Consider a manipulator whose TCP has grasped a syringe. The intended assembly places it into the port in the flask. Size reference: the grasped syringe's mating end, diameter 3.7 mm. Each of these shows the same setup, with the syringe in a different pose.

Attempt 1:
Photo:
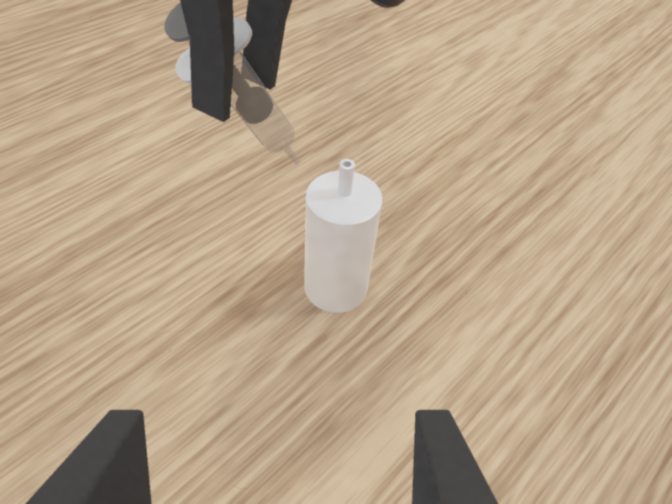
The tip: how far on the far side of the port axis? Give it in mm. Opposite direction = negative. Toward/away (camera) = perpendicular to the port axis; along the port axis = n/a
-2
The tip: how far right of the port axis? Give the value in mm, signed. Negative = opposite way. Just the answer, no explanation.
-23
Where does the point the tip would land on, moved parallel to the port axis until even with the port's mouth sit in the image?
x=297, y=164
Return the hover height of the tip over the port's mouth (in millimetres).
2

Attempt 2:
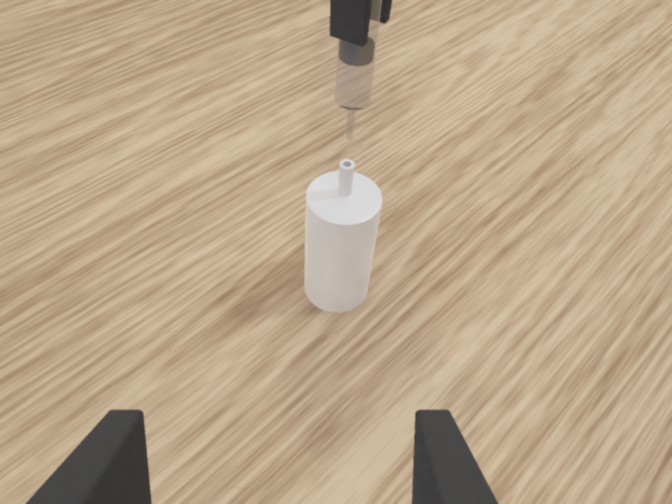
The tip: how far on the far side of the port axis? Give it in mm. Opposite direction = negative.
0
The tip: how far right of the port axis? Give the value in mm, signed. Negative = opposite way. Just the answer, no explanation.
0
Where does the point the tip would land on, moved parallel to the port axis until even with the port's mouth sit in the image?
x=346, y=163
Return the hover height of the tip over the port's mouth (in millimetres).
16

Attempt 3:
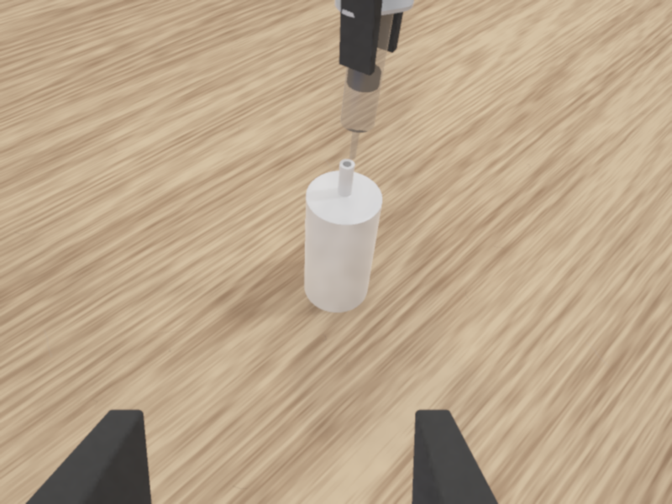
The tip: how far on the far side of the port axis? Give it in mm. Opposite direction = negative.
2
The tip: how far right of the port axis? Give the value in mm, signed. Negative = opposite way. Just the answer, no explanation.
2
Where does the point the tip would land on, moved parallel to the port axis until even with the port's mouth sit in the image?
x=352, y=161
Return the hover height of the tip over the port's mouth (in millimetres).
2

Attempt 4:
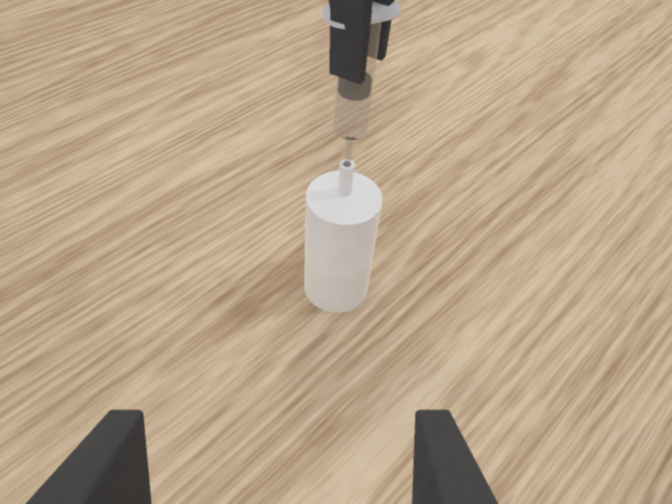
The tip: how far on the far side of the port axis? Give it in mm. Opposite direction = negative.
0
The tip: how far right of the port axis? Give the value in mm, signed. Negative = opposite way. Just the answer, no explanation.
0
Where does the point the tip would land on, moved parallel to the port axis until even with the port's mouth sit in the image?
x=347, y=164
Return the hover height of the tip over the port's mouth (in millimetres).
0

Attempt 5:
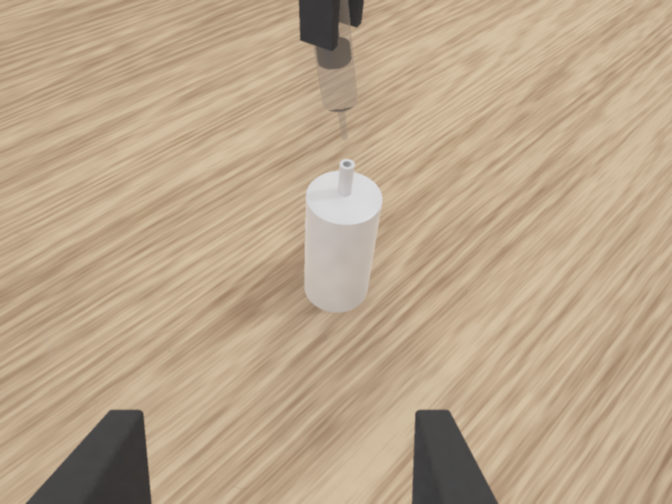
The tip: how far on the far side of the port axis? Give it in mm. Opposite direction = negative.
2
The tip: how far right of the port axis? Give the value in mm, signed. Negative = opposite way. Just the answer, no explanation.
-2
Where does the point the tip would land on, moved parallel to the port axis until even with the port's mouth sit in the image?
x=343, y=161
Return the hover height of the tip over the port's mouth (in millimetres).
14

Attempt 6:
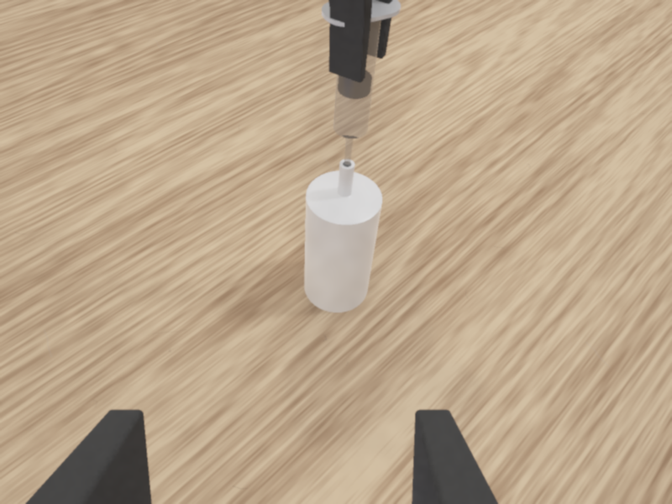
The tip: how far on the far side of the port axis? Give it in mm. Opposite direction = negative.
0
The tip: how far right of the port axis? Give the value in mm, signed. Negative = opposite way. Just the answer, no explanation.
0
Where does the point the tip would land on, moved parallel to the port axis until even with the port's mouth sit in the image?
x=347, y=164
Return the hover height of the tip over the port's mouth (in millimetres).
1

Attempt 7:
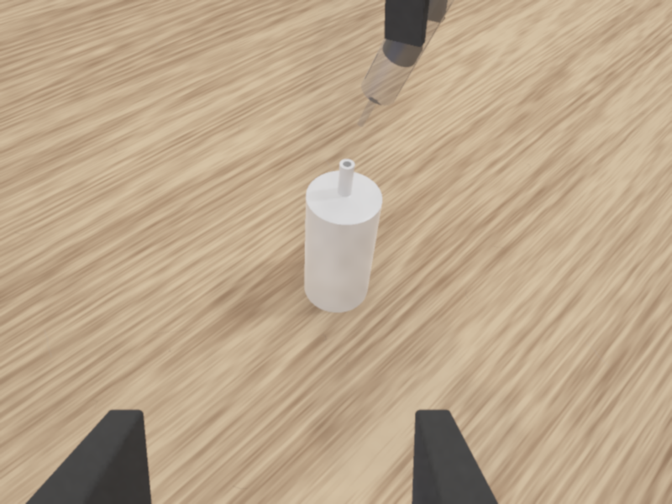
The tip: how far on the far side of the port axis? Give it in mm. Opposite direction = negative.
-2
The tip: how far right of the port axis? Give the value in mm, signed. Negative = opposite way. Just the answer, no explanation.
4
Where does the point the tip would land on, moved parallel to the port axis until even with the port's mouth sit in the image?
x=355, y=168
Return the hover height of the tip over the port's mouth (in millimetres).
25

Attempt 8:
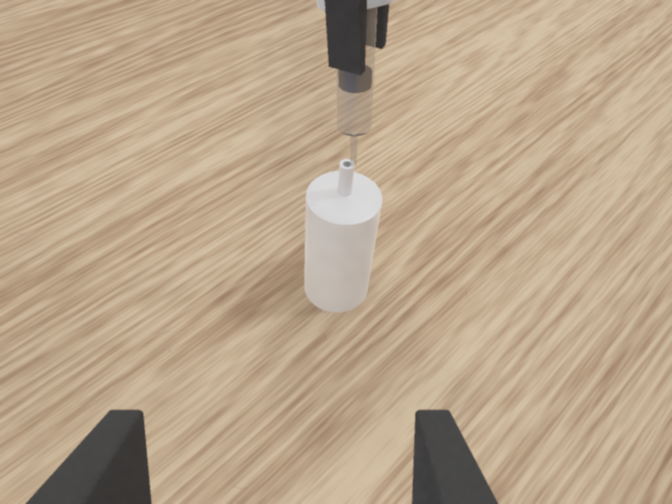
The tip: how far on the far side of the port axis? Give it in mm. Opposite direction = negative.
-5
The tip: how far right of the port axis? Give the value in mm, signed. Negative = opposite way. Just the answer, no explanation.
3
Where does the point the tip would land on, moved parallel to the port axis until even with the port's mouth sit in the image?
x=352, y=171
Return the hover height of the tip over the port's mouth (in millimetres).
4
